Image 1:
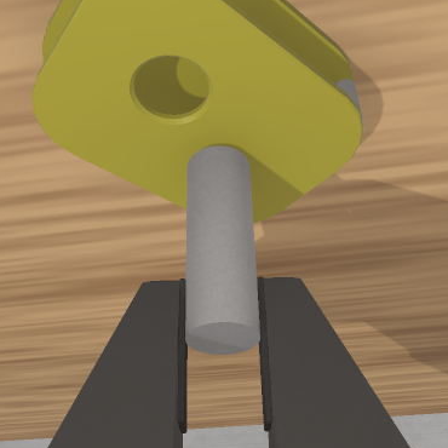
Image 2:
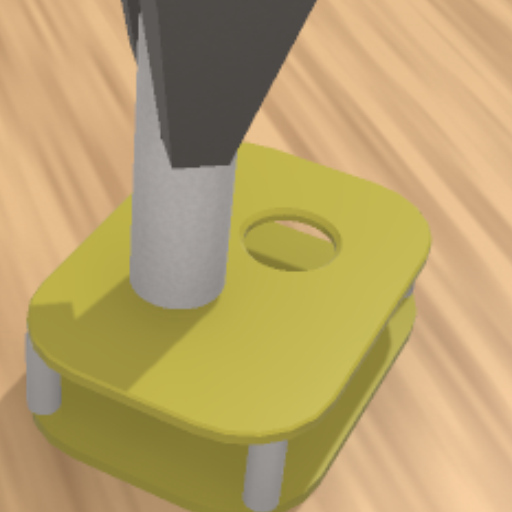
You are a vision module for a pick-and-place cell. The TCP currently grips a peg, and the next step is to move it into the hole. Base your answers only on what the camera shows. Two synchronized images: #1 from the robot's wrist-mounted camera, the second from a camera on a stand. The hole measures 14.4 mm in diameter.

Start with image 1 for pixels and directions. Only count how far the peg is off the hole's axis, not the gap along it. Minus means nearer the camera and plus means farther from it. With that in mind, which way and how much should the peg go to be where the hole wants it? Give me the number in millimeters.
-19.1 mm
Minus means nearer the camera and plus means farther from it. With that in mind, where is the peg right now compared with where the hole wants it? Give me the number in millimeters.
+19.1 mm
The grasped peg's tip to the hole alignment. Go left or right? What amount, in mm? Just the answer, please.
9.6 mm left
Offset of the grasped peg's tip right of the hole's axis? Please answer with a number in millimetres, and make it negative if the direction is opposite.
+9.6
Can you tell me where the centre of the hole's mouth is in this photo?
(171, 92)
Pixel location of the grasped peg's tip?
(218, 169)
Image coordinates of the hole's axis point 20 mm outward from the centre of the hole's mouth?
(169, 171)
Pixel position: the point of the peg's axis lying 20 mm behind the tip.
(220, 243)
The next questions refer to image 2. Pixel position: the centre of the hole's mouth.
(290, 238)
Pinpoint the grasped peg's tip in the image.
(177, 277)
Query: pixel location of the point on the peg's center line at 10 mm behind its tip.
(180, 222)
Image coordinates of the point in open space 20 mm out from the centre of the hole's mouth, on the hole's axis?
(304, 128)
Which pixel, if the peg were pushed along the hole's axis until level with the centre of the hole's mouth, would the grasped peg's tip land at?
(176, 285)
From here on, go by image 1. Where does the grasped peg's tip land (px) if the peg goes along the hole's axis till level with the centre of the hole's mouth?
(218, 164)
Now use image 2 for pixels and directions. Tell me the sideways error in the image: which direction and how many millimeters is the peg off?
Left, 16.2 mm
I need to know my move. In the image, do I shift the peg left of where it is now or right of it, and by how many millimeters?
Right of it, 16.2 mm
